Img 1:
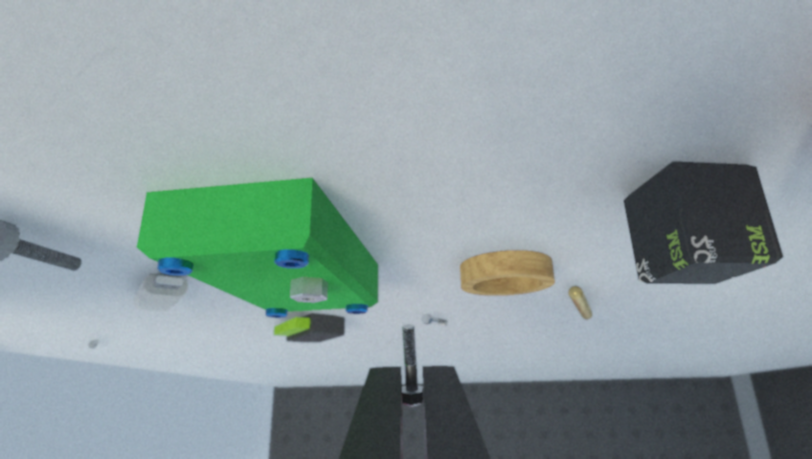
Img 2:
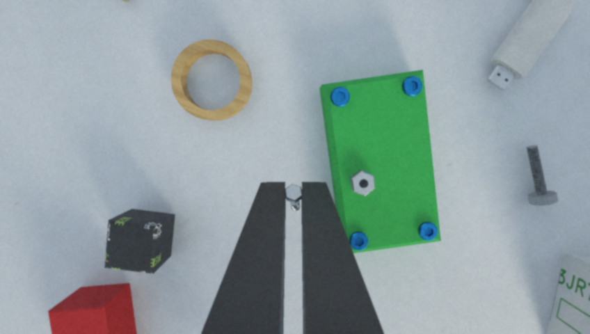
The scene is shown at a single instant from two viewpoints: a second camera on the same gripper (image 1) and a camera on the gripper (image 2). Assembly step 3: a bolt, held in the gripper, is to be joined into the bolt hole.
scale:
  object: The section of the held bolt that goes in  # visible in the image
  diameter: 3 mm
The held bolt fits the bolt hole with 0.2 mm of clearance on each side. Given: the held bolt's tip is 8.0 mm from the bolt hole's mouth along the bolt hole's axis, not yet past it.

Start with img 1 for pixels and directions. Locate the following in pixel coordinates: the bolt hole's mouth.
(308, 299)
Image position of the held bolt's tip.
(408, 326)
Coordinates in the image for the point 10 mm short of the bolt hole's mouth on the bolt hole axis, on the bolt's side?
(306, 341)
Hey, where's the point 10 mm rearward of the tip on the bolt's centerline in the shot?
(410, 369)
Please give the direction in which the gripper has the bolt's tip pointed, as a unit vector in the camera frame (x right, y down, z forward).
[-0.06, -0.99, -0.10]
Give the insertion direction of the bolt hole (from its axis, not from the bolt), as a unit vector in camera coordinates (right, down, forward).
[-0.02, -0.94, 0.35]
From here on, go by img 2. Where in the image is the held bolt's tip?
(295, 207)
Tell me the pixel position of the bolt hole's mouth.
(363, 183)
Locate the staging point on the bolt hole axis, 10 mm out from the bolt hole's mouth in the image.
(369, 188)
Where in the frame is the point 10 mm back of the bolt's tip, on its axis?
(294, 199)
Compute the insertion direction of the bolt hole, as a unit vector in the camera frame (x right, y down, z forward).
[0.00, -0.10, 0.99]
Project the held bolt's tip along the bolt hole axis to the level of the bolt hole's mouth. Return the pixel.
(295, 202)
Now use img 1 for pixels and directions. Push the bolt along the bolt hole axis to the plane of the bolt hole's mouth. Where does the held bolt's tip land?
(407, 290)
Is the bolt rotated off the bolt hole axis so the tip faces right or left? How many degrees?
4.9 deg left
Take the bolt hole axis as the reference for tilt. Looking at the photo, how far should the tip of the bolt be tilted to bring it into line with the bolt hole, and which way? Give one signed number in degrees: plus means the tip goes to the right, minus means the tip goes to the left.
4.9°
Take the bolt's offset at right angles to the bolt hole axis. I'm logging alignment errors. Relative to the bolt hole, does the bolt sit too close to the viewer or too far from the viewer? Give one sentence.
It sits too close to the viewer.
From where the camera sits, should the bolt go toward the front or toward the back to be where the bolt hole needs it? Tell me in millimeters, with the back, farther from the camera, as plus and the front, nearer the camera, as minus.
+9.2 mm
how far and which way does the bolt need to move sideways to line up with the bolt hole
22.9 mm left
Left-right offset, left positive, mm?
-22.9 mm
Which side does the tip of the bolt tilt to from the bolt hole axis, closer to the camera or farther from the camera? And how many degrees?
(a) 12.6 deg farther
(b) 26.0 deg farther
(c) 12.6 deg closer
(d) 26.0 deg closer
d
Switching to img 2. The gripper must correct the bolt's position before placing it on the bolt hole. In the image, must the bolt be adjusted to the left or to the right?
To the right
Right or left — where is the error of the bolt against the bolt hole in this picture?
Left
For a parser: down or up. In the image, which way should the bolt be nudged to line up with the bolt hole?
up
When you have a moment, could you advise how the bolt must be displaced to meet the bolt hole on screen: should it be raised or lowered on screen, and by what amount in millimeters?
Raised, 6.6 mm
